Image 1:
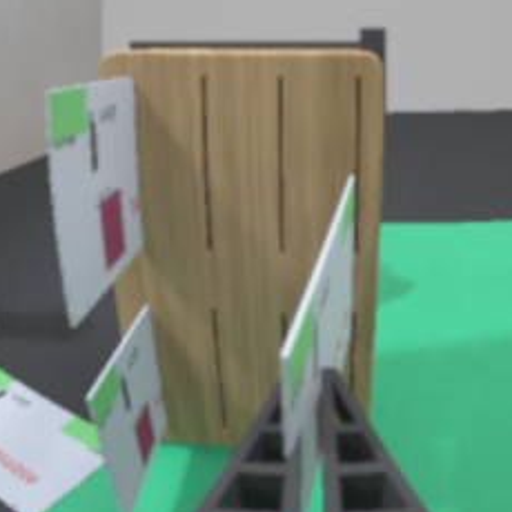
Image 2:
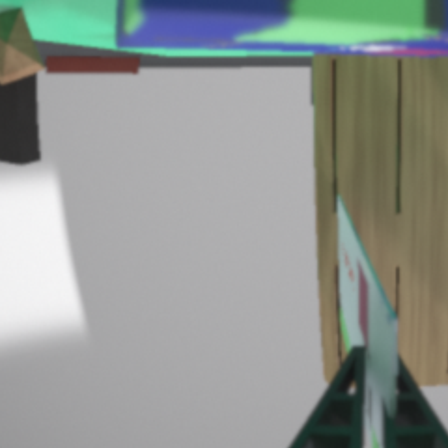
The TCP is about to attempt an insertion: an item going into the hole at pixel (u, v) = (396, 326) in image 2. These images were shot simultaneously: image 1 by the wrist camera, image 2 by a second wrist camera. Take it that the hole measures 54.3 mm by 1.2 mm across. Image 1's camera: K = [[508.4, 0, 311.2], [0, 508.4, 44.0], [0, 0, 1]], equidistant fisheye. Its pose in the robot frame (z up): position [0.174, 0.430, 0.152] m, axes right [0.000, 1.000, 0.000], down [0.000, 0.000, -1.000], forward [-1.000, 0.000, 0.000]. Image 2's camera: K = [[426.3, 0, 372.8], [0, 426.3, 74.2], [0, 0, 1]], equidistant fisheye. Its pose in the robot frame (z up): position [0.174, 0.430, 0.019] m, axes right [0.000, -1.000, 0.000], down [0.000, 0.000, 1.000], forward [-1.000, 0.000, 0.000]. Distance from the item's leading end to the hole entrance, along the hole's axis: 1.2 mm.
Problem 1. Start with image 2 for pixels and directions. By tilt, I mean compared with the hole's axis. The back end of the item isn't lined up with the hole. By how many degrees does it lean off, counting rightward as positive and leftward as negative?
+10°
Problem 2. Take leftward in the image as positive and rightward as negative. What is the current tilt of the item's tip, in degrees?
10°
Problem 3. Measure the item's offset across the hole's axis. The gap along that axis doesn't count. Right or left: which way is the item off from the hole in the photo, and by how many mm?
Left, 21.3 mm
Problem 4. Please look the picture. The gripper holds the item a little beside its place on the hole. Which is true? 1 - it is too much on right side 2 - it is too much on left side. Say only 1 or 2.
2
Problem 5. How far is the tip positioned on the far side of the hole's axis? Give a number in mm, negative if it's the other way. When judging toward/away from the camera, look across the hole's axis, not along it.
-27.7
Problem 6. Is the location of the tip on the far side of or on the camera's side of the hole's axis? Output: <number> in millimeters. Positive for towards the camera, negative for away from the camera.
+27.7
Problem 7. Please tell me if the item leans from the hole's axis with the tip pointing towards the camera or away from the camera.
Away
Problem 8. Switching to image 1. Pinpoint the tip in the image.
(350, 259)
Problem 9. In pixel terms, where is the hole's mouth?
(281, 170)
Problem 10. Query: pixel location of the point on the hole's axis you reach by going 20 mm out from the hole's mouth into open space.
(276, 189)
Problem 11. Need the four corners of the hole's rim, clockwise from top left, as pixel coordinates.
(278, 81), (282, 81), (284, 251), (280, 251)
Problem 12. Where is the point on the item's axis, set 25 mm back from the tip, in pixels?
(340, 300)
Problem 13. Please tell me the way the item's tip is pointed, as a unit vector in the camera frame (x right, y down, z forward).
[0.18, -0.04, 0.98]
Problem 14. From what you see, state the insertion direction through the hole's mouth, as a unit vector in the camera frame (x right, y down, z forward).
[0.00, 0.00, 1.00]
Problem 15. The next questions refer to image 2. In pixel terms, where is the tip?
(340, 265)
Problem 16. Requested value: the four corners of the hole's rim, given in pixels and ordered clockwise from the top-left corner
(396, 268), (399, 268), (396, 374), (393, 374)
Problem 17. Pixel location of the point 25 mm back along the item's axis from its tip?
(349, 296)
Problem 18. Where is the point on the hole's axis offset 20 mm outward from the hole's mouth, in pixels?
(399, 356)
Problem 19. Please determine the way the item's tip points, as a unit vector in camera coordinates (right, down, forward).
[-0.18, 0.04, 0.98]
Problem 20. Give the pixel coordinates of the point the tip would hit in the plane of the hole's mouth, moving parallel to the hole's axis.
(340, 263)
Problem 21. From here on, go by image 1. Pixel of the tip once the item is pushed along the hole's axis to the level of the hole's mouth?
(350, 257)
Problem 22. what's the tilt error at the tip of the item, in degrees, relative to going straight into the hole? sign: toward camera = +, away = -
+2°
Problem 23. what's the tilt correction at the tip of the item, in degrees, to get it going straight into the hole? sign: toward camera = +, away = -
-2°
